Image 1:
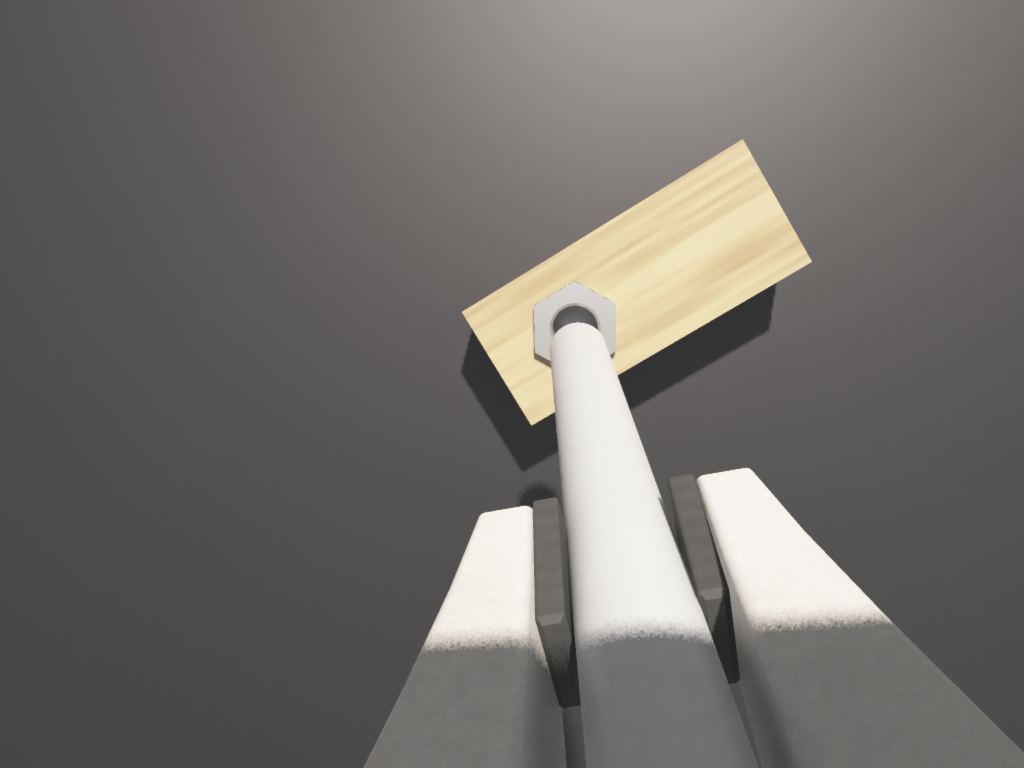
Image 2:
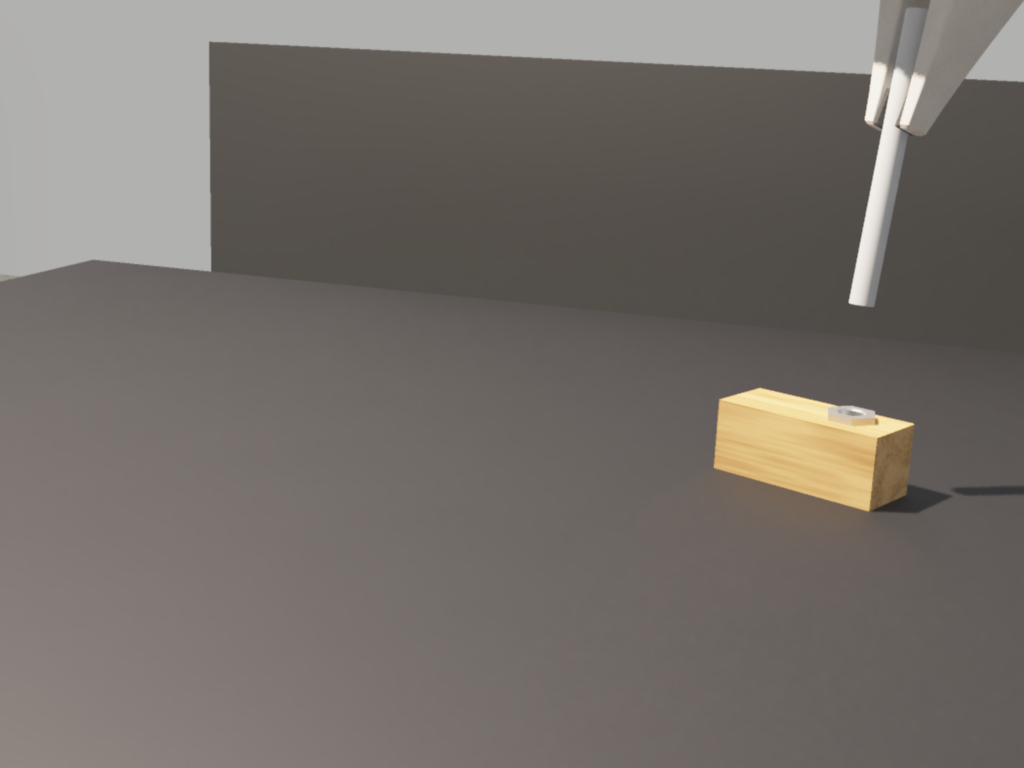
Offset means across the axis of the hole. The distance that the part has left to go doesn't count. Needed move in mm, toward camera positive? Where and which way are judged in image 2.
1 mm
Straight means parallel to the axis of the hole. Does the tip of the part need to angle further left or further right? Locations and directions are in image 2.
Further right
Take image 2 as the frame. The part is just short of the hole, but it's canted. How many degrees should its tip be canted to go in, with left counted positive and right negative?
-5°
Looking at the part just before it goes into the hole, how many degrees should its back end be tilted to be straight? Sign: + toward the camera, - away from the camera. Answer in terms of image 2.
+7°
